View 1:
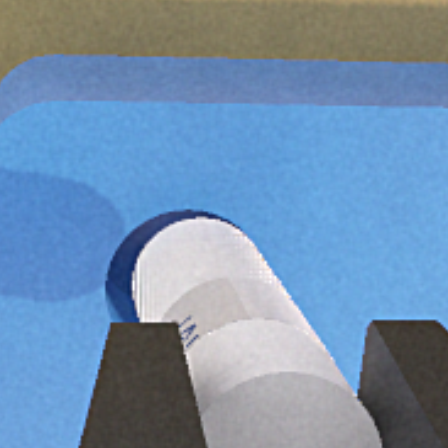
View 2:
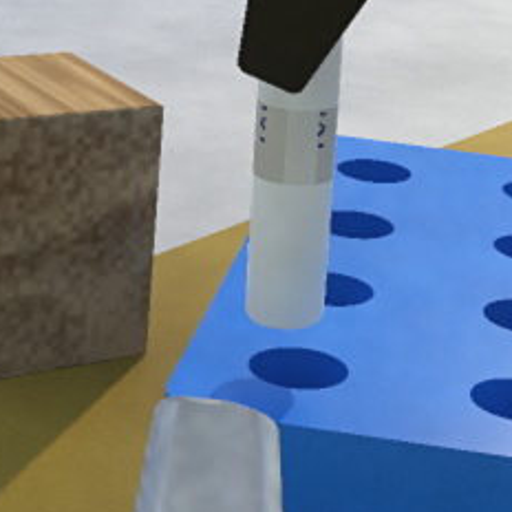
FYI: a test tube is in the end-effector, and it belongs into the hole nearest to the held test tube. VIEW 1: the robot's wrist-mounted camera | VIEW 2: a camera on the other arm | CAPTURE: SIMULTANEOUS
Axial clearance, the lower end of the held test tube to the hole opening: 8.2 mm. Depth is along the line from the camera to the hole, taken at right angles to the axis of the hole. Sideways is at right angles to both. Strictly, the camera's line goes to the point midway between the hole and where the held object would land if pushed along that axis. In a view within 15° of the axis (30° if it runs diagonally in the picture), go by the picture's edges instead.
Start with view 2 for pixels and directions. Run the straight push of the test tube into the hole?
No. Shift the test tube 3.0 mm right. Then guide it straight in.
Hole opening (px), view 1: [186, 289]
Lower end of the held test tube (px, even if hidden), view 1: [198, 281]
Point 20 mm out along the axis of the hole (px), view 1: [210, 355]
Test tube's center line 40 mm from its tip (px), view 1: [267, 434]
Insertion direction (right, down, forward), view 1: [-0.10, -0.23, 0.97]
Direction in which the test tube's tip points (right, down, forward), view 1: [-0.10, -0.21, 0.97]
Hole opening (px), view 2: [298, 367]
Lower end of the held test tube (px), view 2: [284, 315]
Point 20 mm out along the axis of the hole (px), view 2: [310, 246]
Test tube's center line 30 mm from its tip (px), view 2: [296, 128]
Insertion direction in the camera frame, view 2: [-0.10, 0.95, 0.30]
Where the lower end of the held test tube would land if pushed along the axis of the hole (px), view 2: [279, 364]
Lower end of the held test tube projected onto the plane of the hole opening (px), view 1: [189, 258]
